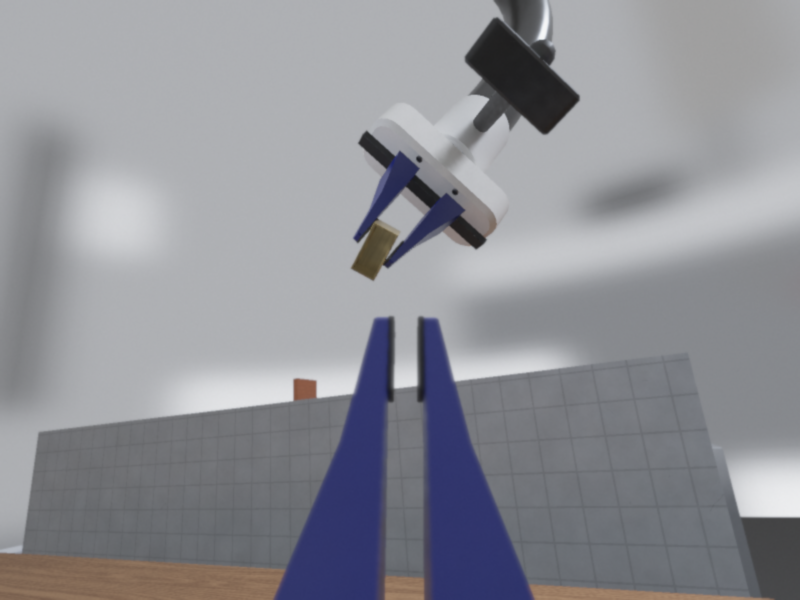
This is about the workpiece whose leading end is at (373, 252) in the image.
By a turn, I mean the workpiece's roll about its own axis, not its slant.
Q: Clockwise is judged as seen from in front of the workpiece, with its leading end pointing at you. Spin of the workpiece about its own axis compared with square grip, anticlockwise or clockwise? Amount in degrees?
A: anticlockwise, 13°

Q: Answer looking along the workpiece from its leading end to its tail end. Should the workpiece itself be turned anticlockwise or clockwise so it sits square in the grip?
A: clockwise

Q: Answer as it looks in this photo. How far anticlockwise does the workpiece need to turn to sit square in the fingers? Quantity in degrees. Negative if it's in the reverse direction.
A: -13
